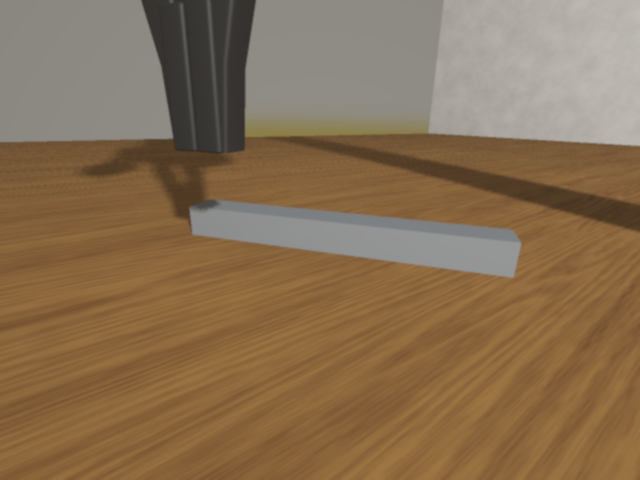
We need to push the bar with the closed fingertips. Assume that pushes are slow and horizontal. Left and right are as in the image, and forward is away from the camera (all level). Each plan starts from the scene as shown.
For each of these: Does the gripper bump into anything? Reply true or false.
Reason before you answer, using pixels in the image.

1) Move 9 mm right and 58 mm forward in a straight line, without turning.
Path of the gripper's tip: (210, 150) to (263, 139)
Height above the table: 53 mm to 53 mm
Nothing is in the way.
Answer: false

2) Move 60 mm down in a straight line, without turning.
Path of the gripper's tip: (210, 150) to (222, 306)
Height above the table: 53 mm to -7 mm
After 54 mm, a finger hits the table at (192, 294).
Answer: true

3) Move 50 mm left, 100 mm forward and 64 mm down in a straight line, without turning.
Path of the gripper's tip: (210, 150) to (187, 232)
Height above the table: 53 mm to -11 mm
After 75 mm, a finger hits the bar at (200, 208).
Answer: true
